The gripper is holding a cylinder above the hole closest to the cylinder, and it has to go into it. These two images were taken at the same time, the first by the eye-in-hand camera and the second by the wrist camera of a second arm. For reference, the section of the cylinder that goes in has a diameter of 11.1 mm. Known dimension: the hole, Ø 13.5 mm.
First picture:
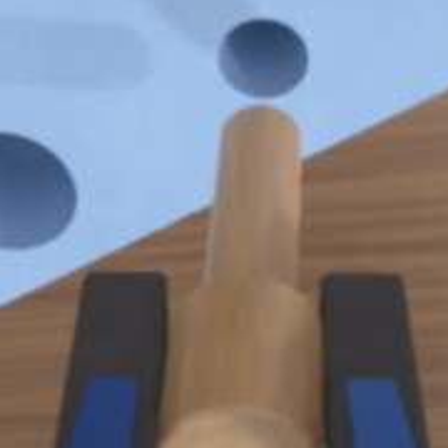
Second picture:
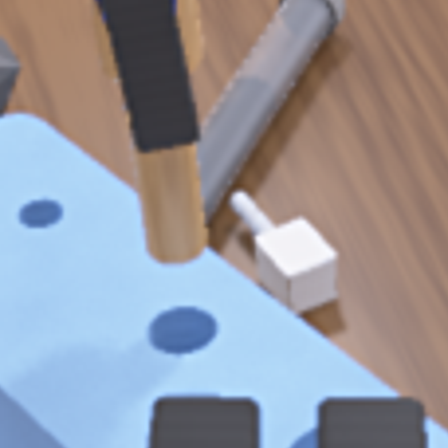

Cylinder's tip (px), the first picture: (260,139)
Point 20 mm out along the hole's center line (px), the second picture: (170,248)
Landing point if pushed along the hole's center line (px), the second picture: (187,328)
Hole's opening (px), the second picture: (182,330)
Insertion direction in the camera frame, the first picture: [0.03, -0.60, 0.80]
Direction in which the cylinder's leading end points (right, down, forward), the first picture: [0.03, -0.60, 0.80]
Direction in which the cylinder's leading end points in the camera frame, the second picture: [0.05, 0.72, 0.69]
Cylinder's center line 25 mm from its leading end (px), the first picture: (253,250)
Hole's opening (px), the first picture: (263,59)
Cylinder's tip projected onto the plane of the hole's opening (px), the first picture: (265,65)
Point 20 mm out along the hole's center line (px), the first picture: (257,132)
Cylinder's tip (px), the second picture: (176,245)
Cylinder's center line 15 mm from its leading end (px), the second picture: (167,179)
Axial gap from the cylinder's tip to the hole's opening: 20.2 mm
